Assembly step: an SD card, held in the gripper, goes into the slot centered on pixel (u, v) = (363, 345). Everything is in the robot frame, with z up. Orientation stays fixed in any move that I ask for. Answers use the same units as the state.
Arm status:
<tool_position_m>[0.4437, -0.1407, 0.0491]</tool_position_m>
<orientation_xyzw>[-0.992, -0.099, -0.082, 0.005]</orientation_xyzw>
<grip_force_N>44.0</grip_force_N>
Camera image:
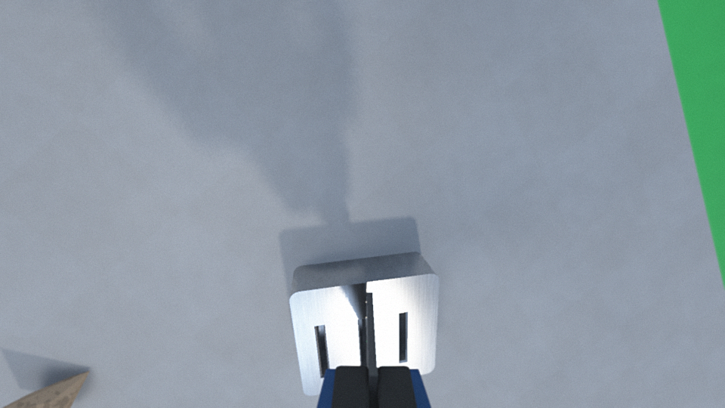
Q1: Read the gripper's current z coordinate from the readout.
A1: 0.0491 m
